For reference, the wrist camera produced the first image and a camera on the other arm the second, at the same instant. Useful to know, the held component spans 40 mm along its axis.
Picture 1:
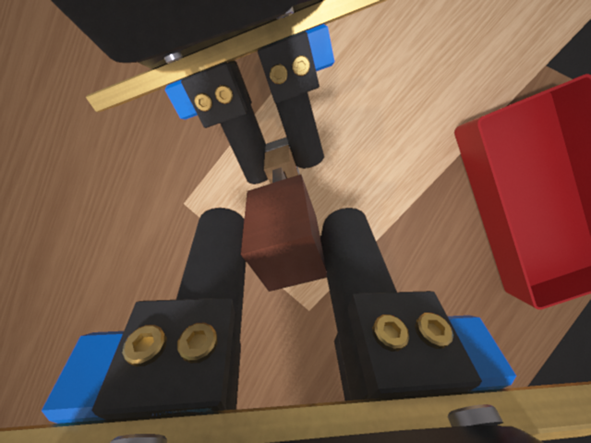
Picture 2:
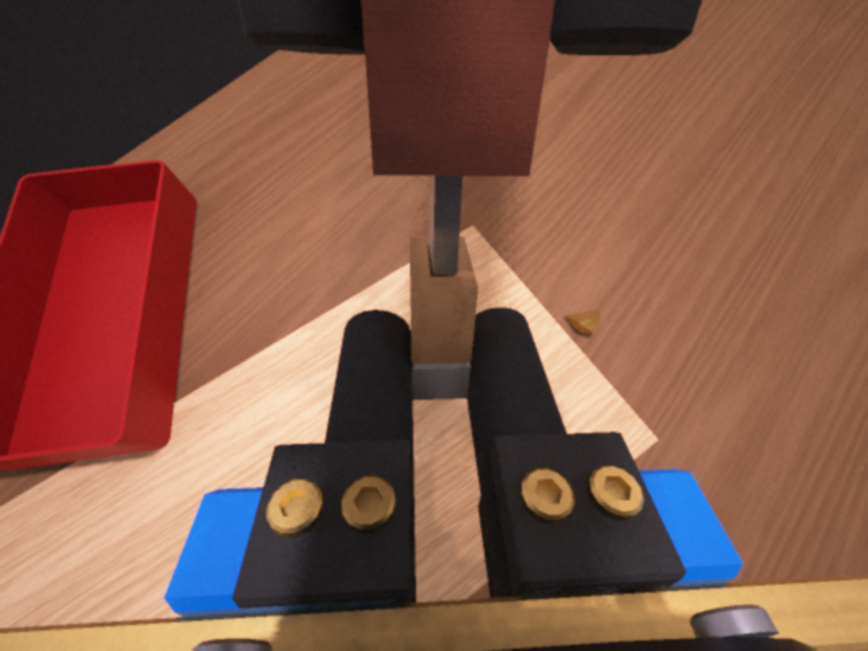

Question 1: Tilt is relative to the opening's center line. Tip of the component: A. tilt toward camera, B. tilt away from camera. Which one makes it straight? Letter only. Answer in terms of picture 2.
B

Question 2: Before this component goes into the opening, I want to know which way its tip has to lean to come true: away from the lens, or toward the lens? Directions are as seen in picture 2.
Away from the lens

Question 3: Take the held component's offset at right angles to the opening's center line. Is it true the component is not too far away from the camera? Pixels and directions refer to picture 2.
Yes

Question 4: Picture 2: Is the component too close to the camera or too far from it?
Too close

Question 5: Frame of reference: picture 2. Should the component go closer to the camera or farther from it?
Farther

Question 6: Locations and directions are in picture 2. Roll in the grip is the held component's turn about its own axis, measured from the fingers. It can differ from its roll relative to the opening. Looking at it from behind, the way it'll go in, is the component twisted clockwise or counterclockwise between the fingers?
counterclockwise
